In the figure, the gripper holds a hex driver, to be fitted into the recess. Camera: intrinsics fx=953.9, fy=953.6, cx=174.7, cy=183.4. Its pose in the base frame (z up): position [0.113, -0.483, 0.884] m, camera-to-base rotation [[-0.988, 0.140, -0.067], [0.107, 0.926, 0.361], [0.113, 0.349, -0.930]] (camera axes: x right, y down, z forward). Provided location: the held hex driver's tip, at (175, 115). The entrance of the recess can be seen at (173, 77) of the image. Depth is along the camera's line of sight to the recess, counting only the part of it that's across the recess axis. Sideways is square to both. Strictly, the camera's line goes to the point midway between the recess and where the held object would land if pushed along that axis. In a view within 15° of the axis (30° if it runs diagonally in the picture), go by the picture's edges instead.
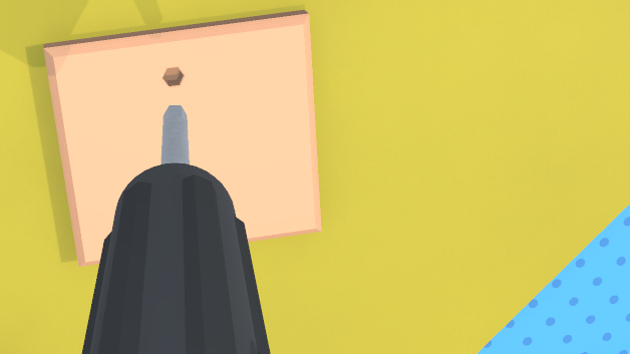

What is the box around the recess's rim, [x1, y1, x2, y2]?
[163, 67, 183, 86]
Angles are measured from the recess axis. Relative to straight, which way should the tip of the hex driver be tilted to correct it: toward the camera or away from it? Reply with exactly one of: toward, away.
toward
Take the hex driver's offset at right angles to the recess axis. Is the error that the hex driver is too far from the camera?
No
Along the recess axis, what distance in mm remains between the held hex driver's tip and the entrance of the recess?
35.9 mm
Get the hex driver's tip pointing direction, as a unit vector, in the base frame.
[-0.11, 0.06, -0.99]
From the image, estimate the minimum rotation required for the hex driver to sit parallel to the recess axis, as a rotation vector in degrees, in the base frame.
[-4, -6, 0]
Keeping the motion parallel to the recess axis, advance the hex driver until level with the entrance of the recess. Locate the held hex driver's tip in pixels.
(157, 70)
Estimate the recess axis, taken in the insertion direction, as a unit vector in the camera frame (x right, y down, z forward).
[-0.11, -0.35, 0.93]
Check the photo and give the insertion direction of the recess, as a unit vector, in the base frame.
[0.00, 0.00, -1.00]
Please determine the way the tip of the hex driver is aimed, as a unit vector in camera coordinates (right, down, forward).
[0.00, -0.30, 0.95]
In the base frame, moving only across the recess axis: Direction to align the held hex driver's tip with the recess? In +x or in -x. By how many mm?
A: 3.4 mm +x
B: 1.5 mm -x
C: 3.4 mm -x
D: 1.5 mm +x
C
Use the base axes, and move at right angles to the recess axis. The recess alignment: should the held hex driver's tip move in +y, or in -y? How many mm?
2.0 mm +y
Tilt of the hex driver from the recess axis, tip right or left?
Right
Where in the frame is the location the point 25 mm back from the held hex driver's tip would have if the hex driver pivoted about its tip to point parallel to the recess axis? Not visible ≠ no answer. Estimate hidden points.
(191, 156)
